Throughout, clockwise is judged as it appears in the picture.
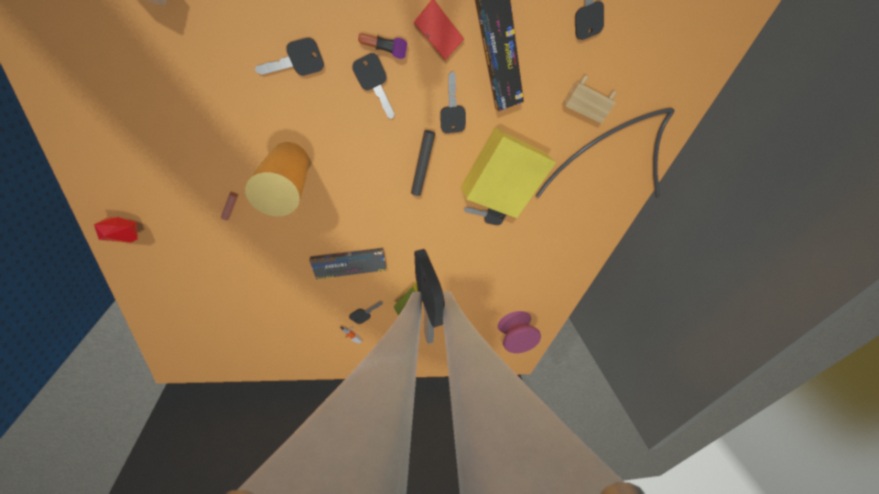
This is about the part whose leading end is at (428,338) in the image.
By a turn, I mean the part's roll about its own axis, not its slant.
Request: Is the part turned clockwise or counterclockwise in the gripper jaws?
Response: counterclockwise
